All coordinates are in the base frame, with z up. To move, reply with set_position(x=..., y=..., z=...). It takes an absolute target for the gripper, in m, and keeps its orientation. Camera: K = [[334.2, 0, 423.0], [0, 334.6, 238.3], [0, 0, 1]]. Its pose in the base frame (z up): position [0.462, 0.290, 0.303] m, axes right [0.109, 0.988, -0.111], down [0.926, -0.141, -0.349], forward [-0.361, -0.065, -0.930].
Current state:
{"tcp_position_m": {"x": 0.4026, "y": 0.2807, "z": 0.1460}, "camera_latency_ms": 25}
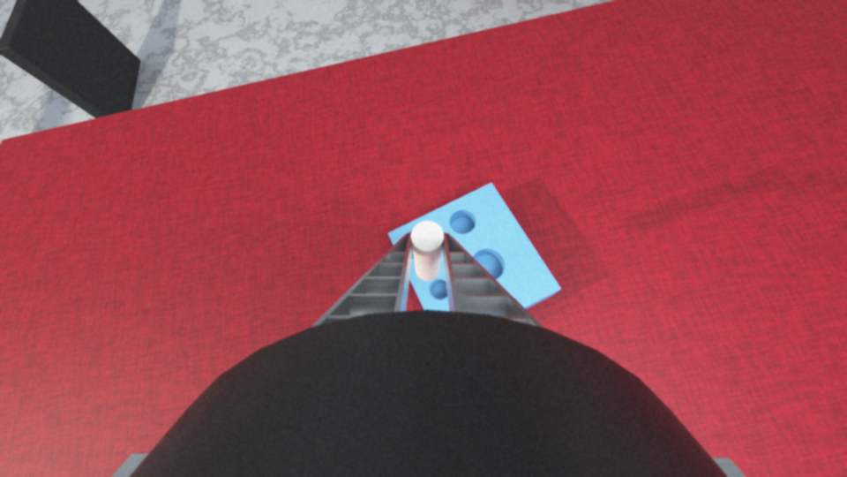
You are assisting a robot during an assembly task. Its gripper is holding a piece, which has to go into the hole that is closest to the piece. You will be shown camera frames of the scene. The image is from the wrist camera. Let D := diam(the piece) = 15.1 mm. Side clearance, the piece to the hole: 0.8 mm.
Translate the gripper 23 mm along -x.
set_position(x=0.3796, y=0.2807, z=0.1460)

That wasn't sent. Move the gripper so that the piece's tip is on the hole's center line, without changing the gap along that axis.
set_position(x=0.4005, y=0.2845, z=0.1460)
